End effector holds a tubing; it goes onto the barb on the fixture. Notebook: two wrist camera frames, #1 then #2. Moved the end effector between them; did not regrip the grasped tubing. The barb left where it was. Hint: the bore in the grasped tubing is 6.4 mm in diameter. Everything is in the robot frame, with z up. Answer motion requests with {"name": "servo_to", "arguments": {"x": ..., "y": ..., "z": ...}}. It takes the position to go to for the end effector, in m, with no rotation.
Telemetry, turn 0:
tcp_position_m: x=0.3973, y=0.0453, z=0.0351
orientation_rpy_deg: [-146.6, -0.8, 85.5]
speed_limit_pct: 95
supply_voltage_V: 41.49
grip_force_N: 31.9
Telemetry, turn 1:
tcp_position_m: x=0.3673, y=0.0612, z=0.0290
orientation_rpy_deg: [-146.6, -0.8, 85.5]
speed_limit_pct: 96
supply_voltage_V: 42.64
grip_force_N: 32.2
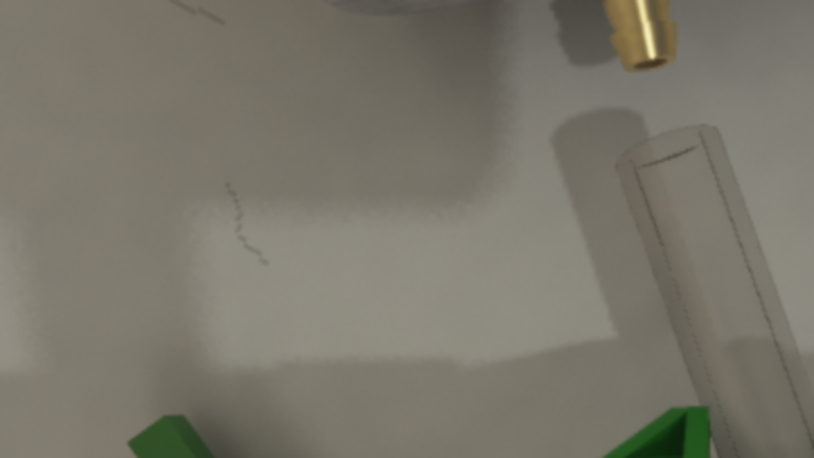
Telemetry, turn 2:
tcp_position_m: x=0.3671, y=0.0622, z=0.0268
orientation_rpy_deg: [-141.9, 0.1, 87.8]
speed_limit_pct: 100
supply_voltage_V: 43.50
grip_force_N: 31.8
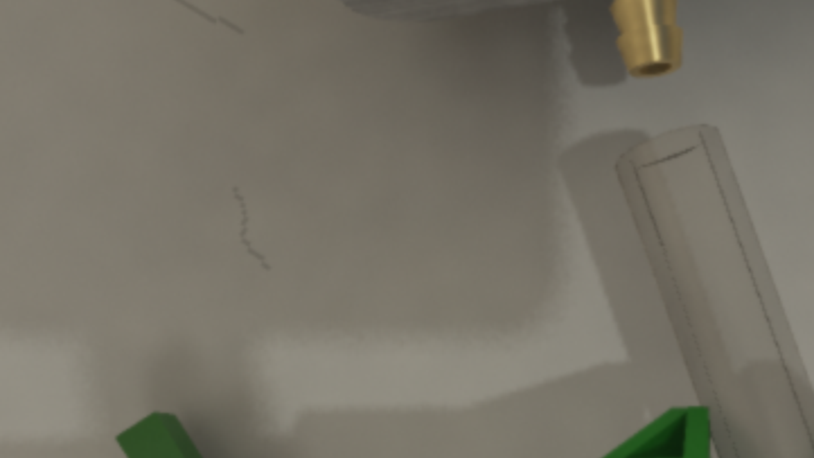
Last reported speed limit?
100%

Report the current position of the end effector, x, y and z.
x=0.3671, y=0.0622, z=0.0268

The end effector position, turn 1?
x=0.3673, y=0.0612, z=0.0290

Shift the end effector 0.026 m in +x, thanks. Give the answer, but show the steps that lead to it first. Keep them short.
Now at x=0.3671, y=0.0622, z=0.0268
Move by x=0.0260, y=0.0000, z=0.0000
x: 0.3671 + 0.0260 = 0.3931
y: 0.0622 + 0.0000 = 0.0622
z: 0.0268 + 0.0000 = 0.0268
=> {"name": "servo_to", "arguments": {"x": 0.3931, "y": 0.0622, "z": 0.0268}}
